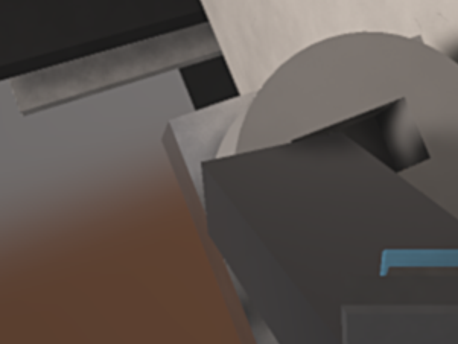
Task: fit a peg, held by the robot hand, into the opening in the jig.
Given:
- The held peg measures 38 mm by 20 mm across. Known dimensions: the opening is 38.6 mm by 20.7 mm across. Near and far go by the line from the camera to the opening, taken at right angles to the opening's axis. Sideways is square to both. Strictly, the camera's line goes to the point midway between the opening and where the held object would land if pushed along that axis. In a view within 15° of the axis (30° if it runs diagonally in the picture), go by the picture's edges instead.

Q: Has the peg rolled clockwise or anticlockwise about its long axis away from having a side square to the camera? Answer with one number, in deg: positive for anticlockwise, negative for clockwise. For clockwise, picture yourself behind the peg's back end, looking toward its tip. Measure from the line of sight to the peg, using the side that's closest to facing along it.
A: -34.4
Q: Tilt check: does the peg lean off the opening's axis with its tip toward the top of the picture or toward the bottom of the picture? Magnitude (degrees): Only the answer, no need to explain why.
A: up, 30.7 degrees
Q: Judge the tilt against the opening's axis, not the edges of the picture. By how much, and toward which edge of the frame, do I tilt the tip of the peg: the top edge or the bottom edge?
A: 30.7° toward the bottom edge
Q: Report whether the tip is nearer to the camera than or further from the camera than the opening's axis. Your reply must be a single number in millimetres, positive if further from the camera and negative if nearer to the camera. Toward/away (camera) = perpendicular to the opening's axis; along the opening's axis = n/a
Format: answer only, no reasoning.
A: -30.1
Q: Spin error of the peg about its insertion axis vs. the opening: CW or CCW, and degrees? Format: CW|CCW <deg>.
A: CW 9.4
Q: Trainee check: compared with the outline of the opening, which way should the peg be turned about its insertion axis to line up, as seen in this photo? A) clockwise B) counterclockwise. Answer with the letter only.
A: B
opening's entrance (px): (363, 149)
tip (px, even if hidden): (274, 179)
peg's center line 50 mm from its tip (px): (359, 268)
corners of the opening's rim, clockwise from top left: (290, 140), (404, 96), (430, 158), (318, 207)
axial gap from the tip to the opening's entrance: 11.0 mm
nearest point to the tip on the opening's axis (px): (375, 143)
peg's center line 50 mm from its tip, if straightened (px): (326, 146)
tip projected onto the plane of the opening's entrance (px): (266, 184)
